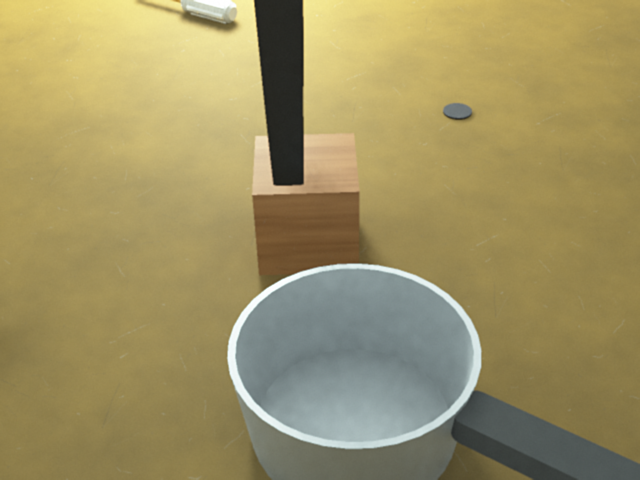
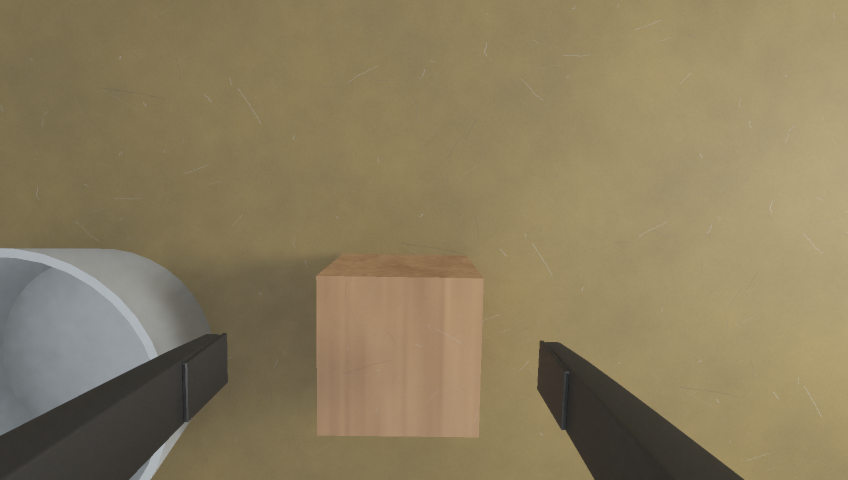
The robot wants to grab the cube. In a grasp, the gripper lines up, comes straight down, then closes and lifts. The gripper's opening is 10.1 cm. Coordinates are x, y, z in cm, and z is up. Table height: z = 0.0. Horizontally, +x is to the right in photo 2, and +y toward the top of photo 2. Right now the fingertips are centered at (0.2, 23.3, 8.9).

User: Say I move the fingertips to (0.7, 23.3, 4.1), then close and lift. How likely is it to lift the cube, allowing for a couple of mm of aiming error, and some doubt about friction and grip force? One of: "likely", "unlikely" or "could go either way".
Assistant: likely

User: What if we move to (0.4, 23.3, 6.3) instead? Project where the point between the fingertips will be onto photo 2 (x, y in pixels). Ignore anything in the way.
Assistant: (393, 337)

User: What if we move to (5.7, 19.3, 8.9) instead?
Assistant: (548, 475)

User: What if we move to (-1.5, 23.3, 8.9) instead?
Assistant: (330, 361)

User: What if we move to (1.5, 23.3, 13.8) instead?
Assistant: (424, 440)

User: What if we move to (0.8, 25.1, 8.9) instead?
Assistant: (401, 308)

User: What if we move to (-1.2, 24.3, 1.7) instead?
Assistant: (364, 288)
